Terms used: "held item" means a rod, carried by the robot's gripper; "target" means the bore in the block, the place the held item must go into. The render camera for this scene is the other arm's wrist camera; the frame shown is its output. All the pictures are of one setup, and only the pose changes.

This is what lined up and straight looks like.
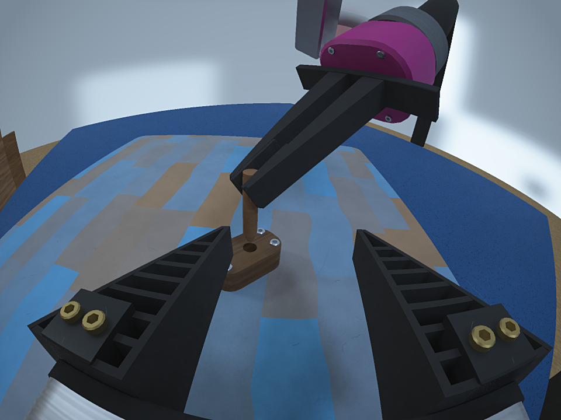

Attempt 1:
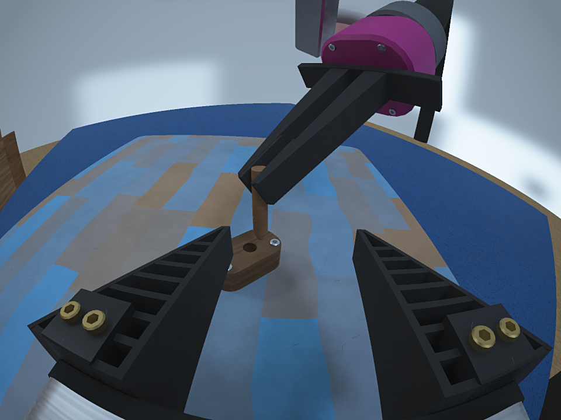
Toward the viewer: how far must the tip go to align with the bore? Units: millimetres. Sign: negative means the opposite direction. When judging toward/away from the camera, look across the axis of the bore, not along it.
-0.8

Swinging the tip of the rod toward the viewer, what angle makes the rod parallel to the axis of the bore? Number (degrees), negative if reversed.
-1.3

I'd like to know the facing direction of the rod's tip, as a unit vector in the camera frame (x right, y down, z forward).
[-0.03, 0.86, 0.51]

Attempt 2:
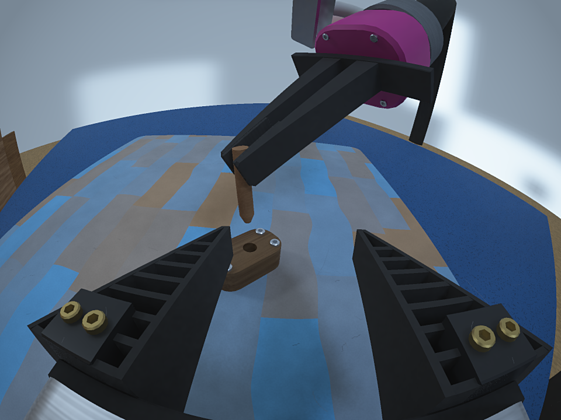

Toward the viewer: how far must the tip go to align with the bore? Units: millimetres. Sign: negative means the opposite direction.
1.9

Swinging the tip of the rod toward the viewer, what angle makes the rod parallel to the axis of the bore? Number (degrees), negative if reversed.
-2.3

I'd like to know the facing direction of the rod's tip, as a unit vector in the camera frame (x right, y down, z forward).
[0.02, 0.86, 0.50]

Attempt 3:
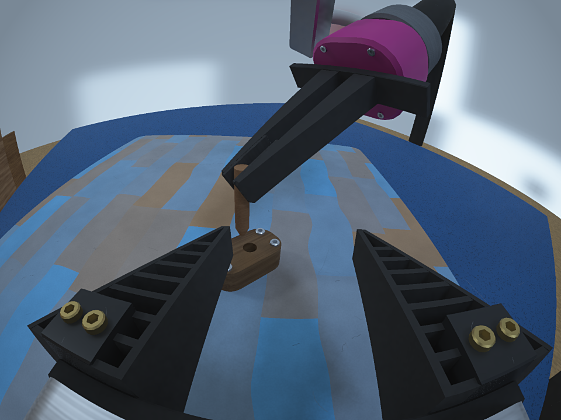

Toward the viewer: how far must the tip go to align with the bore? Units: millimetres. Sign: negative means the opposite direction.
4.2

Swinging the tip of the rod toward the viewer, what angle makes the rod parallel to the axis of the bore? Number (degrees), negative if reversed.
1.1

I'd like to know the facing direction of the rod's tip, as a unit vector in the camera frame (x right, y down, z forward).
[-0.08, 0.84, 0.54]

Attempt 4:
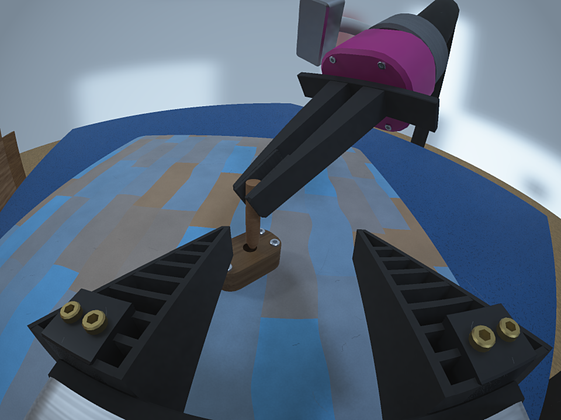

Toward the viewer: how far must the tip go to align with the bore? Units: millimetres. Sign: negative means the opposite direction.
0.4

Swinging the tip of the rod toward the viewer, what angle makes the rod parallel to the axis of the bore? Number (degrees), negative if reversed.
0.0

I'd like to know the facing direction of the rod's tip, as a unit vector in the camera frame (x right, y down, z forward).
[-0.08, 0.85, 0.53]
